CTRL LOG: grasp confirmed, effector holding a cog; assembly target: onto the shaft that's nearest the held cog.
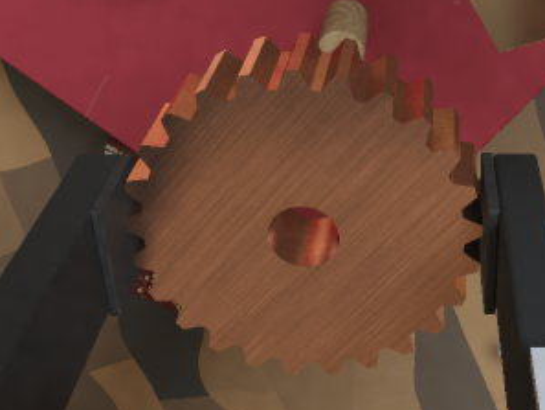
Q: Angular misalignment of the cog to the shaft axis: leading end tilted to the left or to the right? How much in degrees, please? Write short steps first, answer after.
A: Leading end at (314, 190)
10 mm back along its center line: (307, 222)
If it were straight, that would be at (308, 222)
The difference has a component of 1.7 px to the left
At about 6.4 px/mm, that's 1.7 / 6.4 = 0.3 mm
Its tail end leans asin(0.3 / 10) = 2° that way, so its leading end points to the right
Final answer: 2 degrees right
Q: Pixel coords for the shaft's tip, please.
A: (339, 56)
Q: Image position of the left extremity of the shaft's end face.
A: (324, 52)
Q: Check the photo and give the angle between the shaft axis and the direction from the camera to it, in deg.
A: 23
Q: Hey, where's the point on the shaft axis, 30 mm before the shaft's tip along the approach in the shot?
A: (329, 115)
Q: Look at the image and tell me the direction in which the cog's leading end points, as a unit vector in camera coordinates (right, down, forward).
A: [0.02, -0.51, 0.86]
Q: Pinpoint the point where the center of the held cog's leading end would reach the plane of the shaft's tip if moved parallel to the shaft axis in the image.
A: (340, 53)
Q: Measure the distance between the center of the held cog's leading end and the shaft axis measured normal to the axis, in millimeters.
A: 0.7
